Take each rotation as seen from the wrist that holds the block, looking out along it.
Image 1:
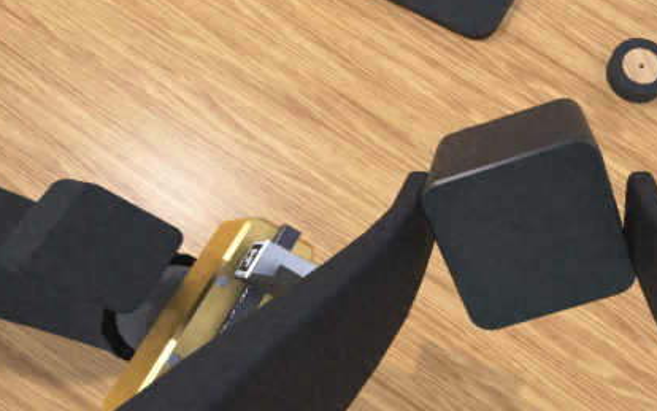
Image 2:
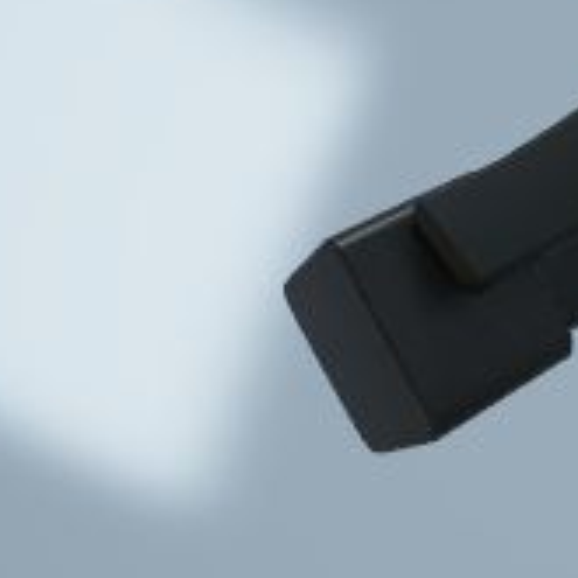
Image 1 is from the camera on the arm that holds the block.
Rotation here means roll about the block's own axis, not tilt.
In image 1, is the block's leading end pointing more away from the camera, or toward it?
Away
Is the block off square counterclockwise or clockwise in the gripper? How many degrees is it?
18 degrees counterclockwise
